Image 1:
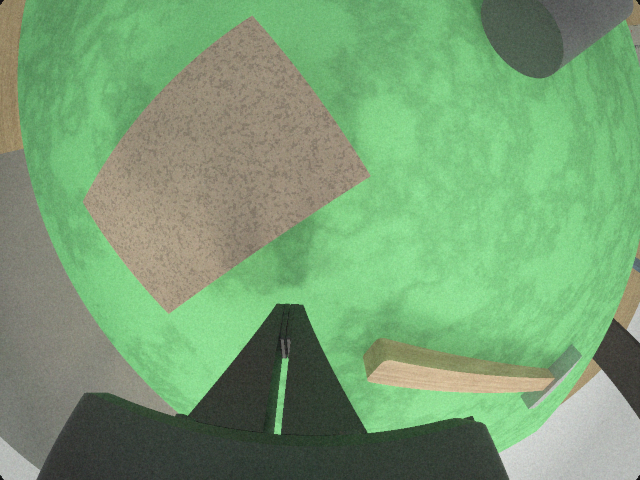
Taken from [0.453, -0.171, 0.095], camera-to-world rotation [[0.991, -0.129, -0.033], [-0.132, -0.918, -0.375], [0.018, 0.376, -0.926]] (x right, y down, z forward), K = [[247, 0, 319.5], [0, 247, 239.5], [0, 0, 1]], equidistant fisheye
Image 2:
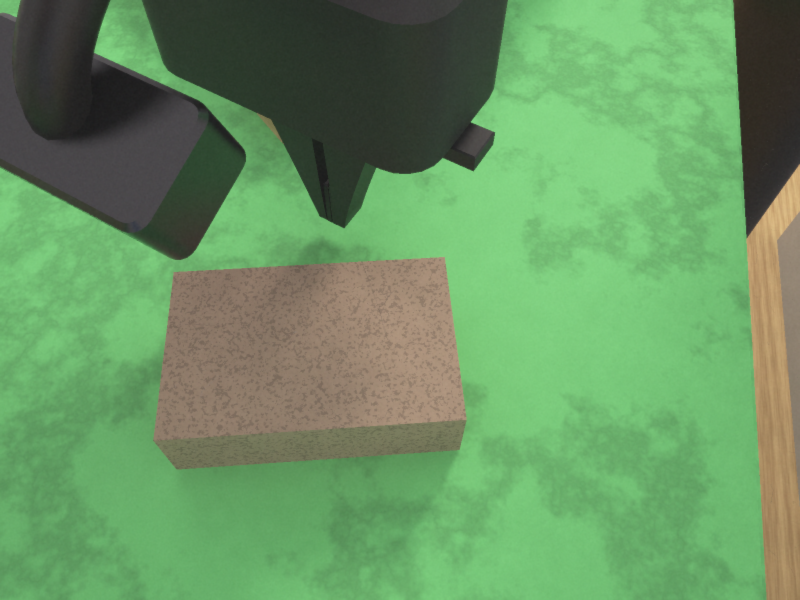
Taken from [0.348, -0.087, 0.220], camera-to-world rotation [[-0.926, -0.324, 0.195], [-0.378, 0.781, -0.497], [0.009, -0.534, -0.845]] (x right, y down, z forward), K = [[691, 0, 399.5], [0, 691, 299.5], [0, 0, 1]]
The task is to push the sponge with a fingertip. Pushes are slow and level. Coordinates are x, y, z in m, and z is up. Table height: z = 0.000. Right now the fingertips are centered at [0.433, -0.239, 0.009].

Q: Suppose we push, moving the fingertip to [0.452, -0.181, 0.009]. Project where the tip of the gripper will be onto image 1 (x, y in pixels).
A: [315, 171]

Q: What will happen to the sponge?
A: It slides, and turns counterclockwise by about 20° (seen from above).

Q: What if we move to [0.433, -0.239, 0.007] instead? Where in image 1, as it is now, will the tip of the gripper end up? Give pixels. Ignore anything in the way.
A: [291, 310]

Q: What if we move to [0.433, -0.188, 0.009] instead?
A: [265, 201]
